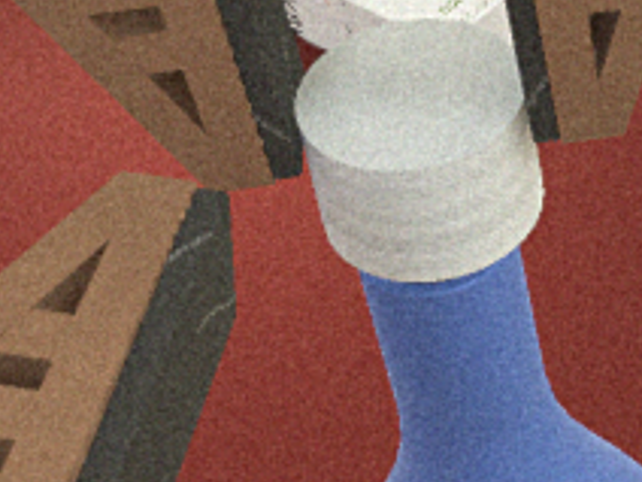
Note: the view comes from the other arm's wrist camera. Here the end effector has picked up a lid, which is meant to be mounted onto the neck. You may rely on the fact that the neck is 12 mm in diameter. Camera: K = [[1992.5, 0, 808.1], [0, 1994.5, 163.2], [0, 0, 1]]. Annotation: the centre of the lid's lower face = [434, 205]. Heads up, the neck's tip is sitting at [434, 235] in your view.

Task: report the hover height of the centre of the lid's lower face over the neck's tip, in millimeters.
3.5 mm
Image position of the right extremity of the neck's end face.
[512, 216]
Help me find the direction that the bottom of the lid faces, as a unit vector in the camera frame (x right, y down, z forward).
[0.01, 0.72, 0.69]
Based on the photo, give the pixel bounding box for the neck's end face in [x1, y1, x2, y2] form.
[353, 180, 514, 294]
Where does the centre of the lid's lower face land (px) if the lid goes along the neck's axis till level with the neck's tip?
[442, 238]
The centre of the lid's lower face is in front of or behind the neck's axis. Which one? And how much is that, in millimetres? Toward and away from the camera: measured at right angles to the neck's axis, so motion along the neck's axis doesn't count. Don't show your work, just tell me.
in front, 0.5 mm
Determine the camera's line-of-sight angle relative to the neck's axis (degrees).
46 degrees
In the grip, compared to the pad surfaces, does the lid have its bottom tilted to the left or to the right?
left
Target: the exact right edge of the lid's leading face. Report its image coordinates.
[541, 182]
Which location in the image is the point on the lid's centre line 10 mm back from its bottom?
[413, 103]
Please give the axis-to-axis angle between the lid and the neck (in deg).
2 degrees
